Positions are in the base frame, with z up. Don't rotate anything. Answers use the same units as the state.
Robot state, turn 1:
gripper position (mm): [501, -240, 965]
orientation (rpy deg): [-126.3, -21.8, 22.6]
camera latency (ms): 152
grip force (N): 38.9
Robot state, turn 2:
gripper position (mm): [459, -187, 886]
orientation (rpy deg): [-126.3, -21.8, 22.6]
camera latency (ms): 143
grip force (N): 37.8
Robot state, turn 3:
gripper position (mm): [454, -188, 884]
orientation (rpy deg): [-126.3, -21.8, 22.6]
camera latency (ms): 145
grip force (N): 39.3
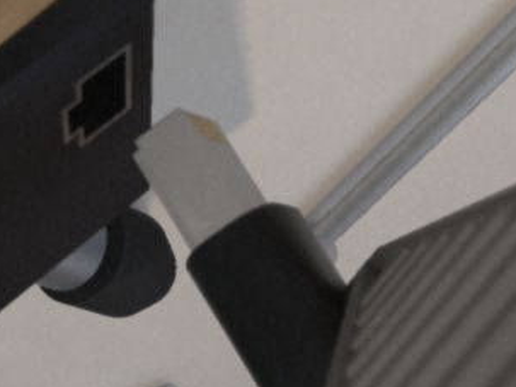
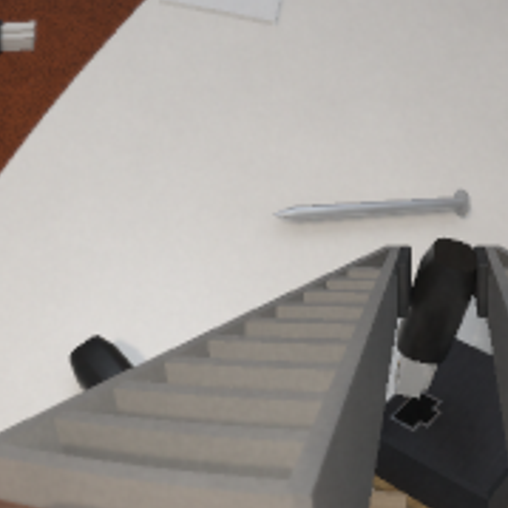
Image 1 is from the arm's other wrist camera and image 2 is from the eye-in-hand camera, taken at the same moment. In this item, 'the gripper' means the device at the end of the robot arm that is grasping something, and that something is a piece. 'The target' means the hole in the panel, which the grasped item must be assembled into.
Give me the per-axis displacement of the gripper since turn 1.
[-47, 52, -81]
